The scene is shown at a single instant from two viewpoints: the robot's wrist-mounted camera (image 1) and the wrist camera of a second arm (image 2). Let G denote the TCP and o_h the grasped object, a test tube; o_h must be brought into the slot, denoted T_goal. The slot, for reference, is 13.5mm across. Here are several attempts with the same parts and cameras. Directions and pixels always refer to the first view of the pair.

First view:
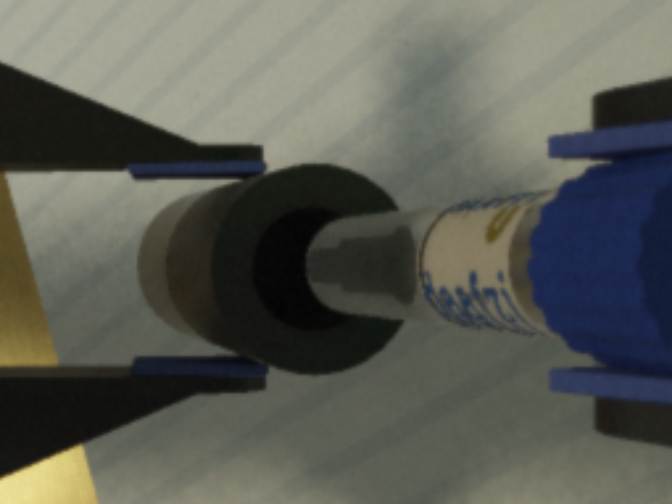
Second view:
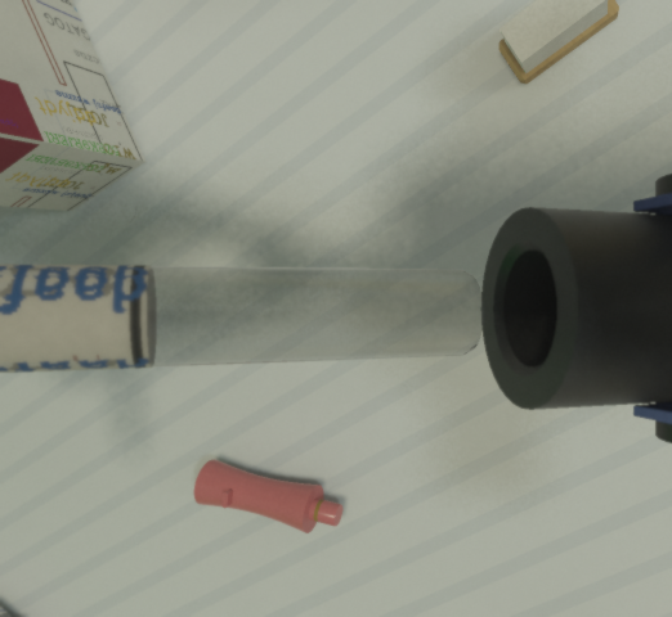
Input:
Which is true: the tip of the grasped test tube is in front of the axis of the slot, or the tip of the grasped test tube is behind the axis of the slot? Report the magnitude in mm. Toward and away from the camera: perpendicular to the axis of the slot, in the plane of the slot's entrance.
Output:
Behind, 2 mm
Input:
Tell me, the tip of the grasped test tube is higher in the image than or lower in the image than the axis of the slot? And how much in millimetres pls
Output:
Higher, 1 mm
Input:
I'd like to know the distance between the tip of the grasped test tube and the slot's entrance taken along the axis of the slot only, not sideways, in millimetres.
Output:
6 mm

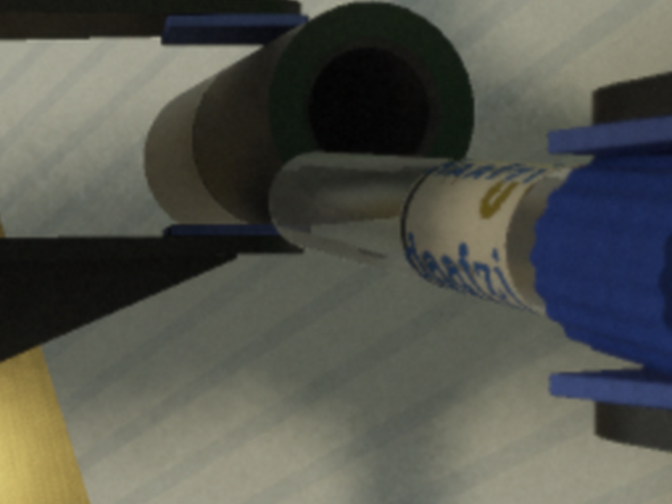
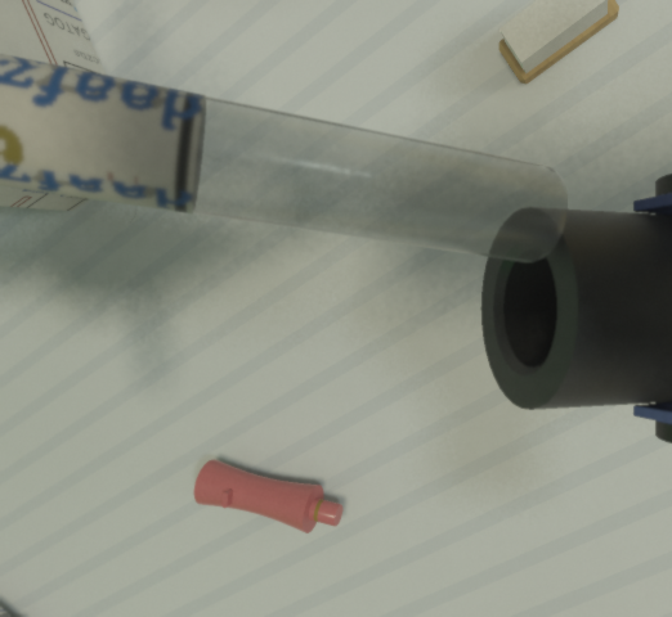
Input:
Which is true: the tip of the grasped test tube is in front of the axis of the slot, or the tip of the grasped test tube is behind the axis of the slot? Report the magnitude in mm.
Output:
In front, 9 mm
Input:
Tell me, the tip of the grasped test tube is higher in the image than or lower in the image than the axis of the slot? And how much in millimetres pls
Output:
Lower, 8 mm
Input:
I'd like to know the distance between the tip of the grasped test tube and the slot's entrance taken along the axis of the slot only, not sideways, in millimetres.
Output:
1 mm

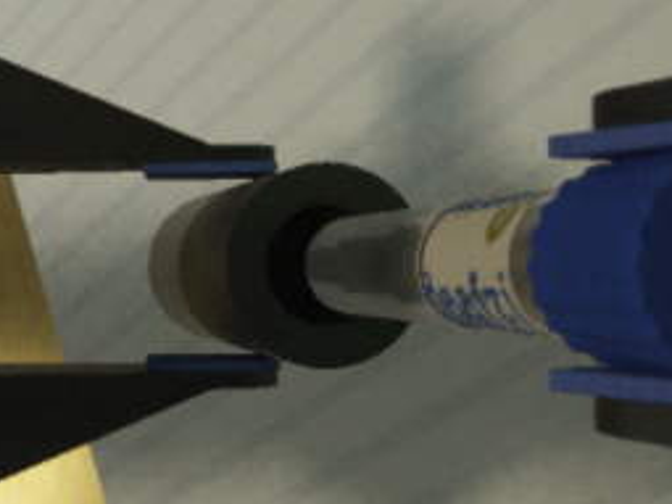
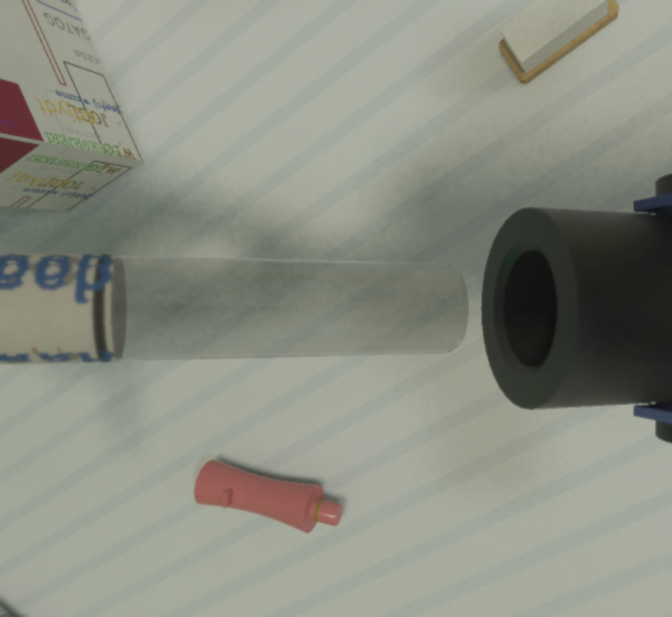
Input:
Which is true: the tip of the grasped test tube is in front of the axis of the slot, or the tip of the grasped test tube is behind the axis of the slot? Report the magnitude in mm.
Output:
0 mm
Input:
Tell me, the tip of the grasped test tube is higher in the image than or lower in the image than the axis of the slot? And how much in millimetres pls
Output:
0 mm
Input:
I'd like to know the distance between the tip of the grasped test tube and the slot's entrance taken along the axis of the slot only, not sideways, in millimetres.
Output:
8 mm

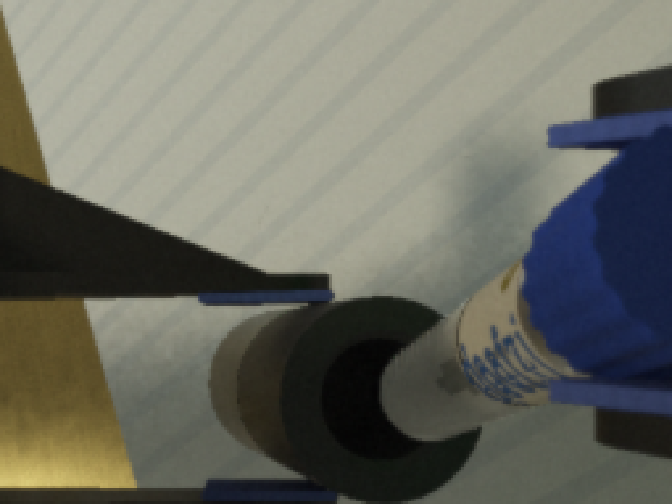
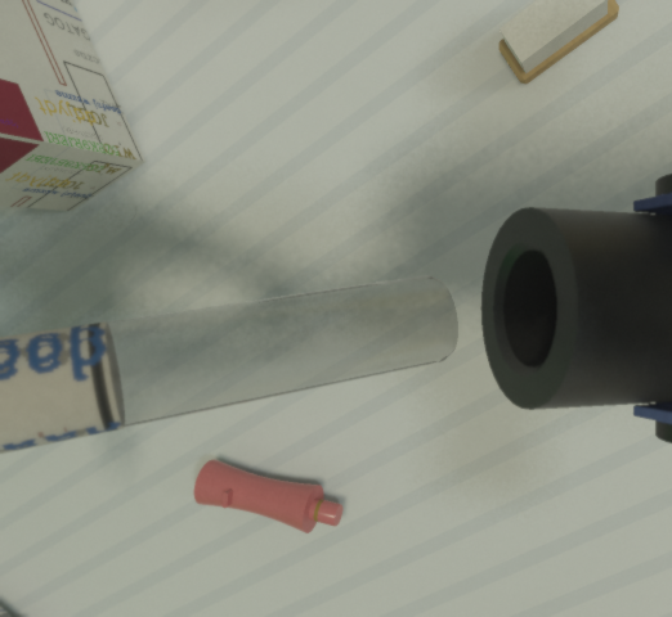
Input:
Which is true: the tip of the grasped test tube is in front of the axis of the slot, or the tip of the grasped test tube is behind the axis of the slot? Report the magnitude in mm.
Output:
Behind, 2 mm
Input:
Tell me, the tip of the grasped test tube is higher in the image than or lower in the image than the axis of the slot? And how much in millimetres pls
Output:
Higher, 1 mm
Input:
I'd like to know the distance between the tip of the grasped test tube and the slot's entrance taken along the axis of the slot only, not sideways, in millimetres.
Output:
9 mm

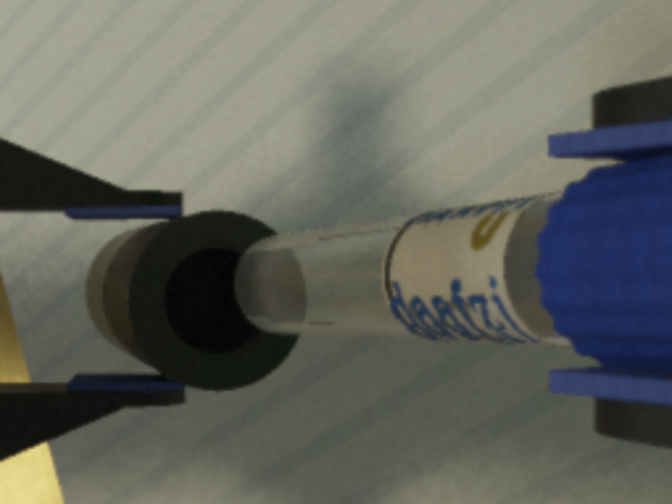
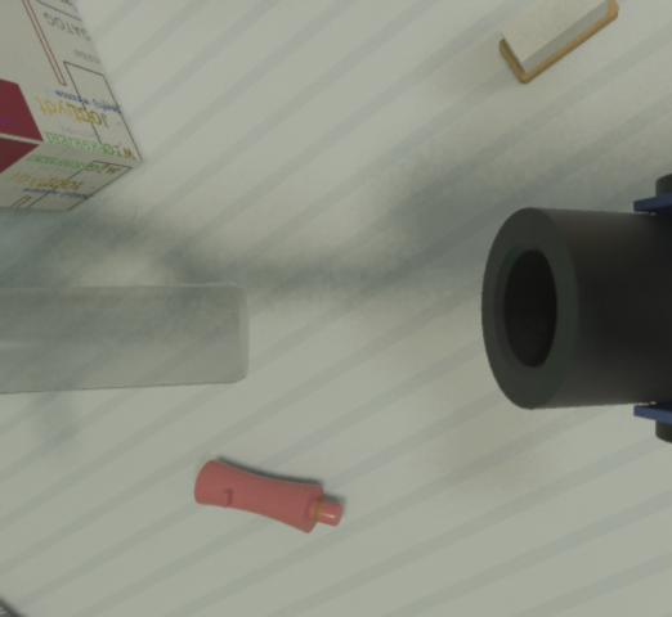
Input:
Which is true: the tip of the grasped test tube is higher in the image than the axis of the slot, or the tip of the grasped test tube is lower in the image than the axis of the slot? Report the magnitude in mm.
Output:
Higher, 2 mm
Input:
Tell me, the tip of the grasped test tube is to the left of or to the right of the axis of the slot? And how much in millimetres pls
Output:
0 mm
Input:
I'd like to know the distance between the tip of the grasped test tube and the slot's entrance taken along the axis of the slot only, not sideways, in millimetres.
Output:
31 mm

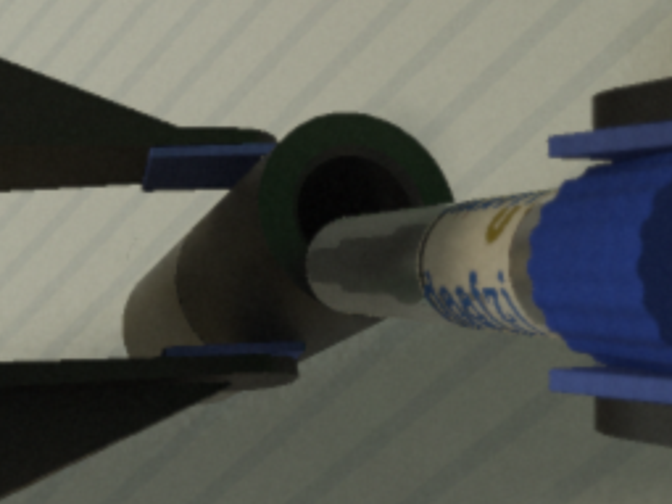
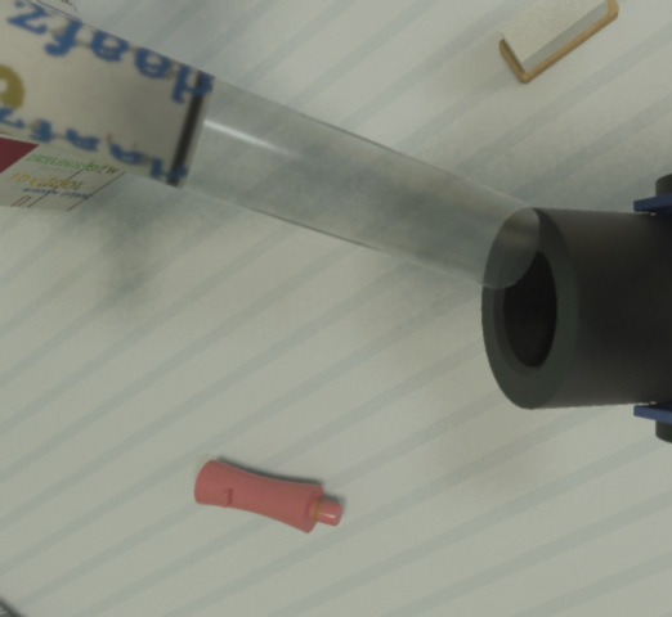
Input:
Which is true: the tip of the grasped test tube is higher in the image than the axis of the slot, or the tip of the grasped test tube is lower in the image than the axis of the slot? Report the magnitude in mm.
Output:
Lower, 7 mm
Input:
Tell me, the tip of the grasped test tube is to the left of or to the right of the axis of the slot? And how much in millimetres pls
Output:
Left, 3 mm
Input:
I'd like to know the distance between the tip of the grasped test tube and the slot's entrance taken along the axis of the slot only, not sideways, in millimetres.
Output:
3 mm
